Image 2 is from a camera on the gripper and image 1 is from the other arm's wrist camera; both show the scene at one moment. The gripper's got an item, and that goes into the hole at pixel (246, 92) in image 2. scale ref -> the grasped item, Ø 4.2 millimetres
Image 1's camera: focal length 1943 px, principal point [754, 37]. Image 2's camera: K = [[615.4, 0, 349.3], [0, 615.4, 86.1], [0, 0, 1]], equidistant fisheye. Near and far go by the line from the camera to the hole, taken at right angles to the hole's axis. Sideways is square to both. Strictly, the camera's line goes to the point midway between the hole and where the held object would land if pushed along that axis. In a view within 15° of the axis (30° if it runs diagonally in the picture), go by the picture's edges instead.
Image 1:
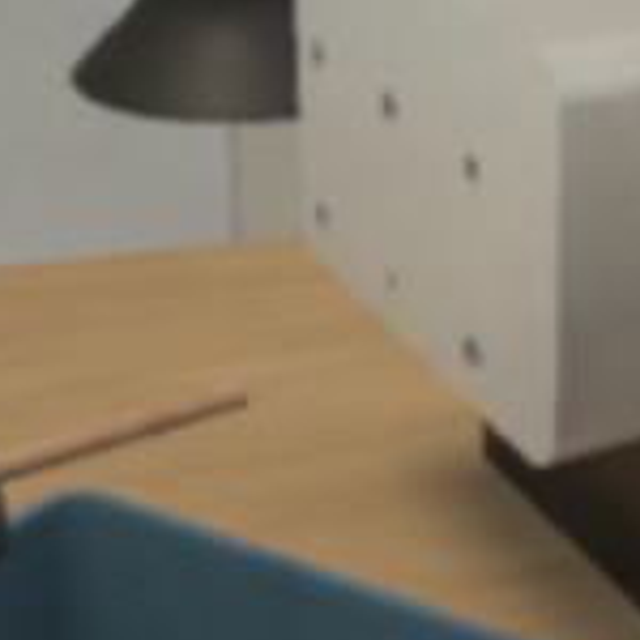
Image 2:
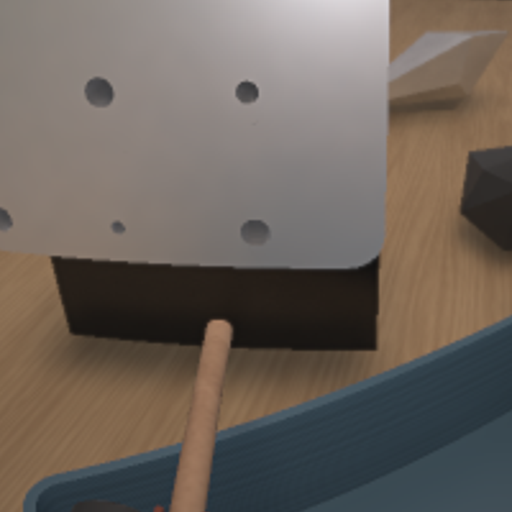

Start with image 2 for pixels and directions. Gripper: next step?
Swing the item's tail end 3° left, pivoting on its tip. Shift the item 10.0 mm left and 27.3 mm closer to the camera. Then guide it straight in.
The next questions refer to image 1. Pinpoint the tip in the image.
[243, 392]
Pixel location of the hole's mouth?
[471, 170]
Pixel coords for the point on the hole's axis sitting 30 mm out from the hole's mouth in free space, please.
[283, 205]
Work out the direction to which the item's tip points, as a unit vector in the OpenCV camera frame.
[0.81, -0.19, 0.55]
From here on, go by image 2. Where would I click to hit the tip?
[219, 329]
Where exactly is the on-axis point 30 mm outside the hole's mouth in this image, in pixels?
[217, 148]
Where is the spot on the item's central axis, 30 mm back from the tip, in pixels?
[192, 478]
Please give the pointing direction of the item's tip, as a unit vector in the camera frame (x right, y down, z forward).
[-0.05, -0.32, 0.95]
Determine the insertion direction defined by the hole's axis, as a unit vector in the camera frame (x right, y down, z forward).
[-0.01, -0.27, 0.96]
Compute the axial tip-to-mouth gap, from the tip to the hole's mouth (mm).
36.8 mm
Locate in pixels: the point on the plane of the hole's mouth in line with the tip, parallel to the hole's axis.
[249, 223]
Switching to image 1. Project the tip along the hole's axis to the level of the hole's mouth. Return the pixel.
[469, 339]
